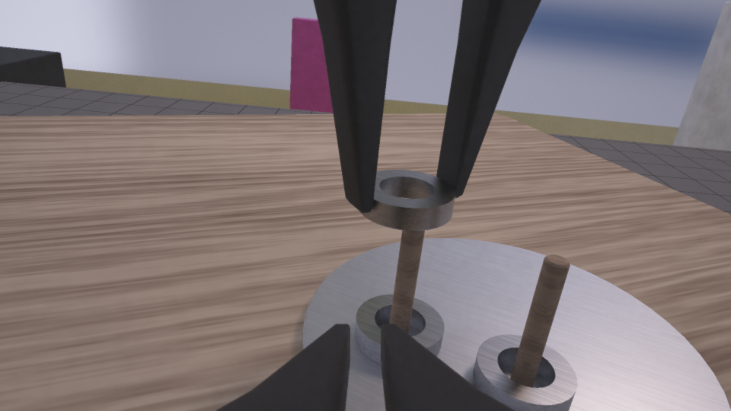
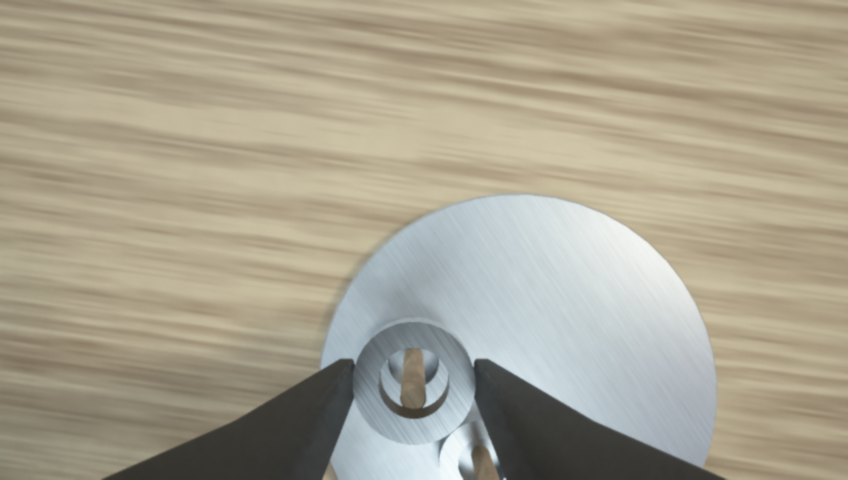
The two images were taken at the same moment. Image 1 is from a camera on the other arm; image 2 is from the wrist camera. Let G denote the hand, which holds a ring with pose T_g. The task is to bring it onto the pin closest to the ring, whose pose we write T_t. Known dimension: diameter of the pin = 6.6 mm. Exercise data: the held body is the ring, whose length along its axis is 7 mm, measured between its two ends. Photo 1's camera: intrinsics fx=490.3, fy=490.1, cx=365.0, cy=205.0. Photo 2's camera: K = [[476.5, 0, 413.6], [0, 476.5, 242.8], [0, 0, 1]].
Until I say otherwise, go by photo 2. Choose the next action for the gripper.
Move the ring 6.1 mm further from the camera. Then guide it straight on.
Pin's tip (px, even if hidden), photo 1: [415, 219]
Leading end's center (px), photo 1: [404, 208]
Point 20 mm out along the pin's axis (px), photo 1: [425, 153]
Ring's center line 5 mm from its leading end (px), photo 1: [406, 193]
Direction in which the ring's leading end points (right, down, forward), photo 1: [-0.07, 0.90, 0.42]
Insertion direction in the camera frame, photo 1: [-0.09, 0.91, 0.41]
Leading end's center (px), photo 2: [414, 374]
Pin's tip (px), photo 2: [413, 399]
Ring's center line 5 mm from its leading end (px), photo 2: [414, 380]
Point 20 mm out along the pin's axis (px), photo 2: [413, 431]
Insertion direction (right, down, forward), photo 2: [0.00, 0.00, 1.00]
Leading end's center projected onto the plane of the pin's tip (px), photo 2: [414, 374]
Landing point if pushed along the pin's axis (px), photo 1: [404, 210]

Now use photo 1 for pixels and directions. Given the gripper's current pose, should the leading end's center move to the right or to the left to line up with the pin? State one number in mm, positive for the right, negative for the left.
3.5

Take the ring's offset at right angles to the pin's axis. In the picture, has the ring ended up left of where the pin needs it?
Yes
